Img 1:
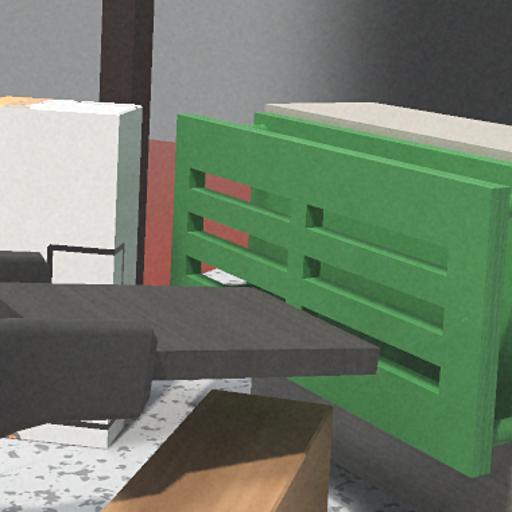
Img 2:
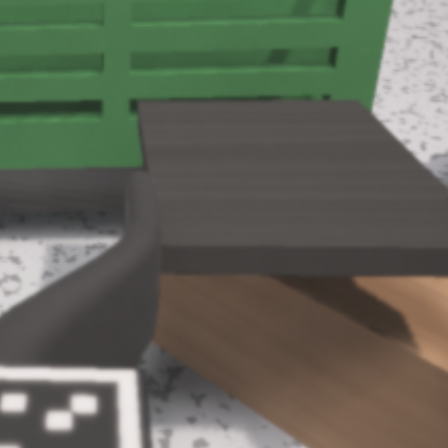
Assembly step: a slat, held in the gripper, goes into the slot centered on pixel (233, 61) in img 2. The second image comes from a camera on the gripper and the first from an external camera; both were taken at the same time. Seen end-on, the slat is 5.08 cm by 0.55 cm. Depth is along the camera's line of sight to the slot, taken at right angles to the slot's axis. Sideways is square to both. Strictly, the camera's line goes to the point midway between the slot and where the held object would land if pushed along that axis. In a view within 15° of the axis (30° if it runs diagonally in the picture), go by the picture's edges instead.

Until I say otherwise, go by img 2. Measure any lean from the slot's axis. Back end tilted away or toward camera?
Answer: toward
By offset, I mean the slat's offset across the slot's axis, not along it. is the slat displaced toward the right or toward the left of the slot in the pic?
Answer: toward the left
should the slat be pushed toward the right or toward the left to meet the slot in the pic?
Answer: toward the right
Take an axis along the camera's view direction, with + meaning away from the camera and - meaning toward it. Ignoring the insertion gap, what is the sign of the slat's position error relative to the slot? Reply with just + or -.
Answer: +
